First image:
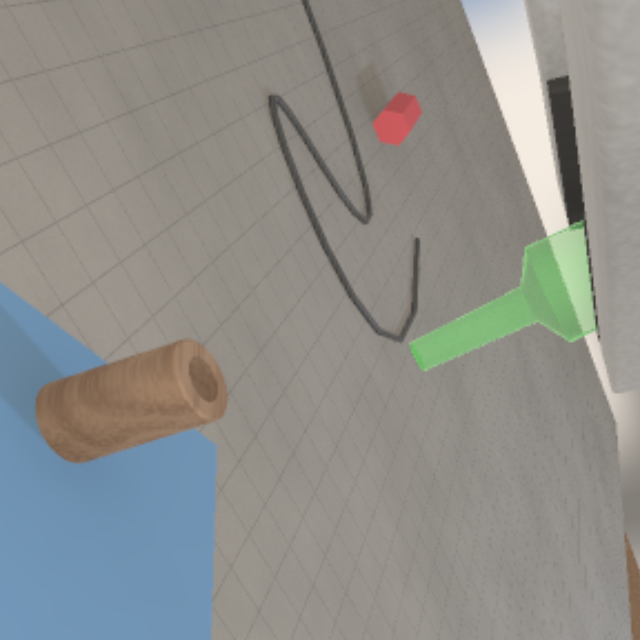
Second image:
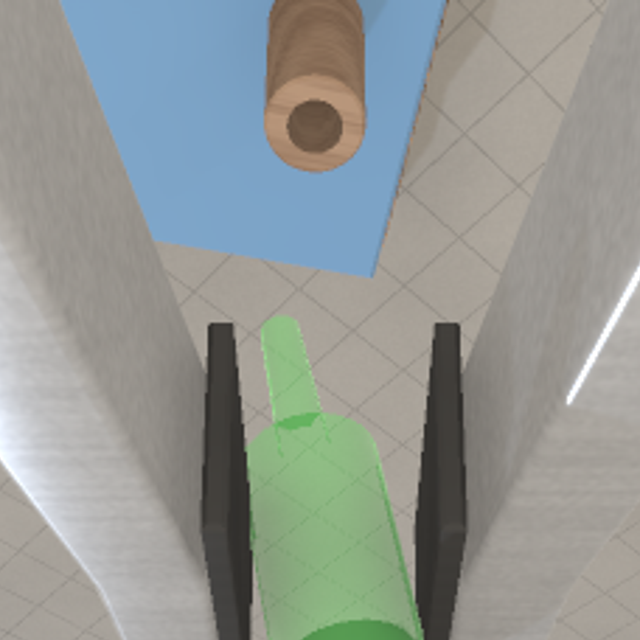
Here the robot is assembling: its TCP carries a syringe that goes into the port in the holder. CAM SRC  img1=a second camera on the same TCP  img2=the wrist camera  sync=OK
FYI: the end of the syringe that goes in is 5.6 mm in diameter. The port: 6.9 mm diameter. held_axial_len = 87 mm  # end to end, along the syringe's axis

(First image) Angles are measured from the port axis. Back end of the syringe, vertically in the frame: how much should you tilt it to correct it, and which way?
8°, down
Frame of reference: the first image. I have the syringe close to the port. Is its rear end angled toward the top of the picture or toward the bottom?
Top
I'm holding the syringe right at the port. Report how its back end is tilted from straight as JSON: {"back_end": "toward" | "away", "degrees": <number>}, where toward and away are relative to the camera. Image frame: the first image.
{"back_end": "away", "degrees": 6}
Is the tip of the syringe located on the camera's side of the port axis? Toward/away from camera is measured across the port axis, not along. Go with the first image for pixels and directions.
No
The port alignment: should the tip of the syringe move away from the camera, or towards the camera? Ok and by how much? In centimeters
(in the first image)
Towards, 0.32 cm
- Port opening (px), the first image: (203, 379)
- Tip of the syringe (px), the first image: (417, 356)
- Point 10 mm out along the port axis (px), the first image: (267, 358)
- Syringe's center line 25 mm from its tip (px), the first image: (572, 283)
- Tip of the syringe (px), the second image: (280, 331)
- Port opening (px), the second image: (314, 127)
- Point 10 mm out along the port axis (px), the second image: (314, 177)
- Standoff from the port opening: 2.98 cm
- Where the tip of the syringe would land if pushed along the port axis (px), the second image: (284, 171)
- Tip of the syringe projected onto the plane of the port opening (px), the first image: (229, 416)
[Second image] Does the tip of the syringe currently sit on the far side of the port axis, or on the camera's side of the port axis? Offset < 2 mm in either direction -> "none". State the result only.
Far side
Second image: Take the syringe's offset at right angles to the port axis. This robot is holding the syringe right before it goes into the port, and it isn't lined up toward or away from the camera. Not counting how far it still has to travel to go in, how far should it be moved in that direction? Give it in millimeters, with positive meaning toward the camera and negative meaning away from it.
+6.0 mm
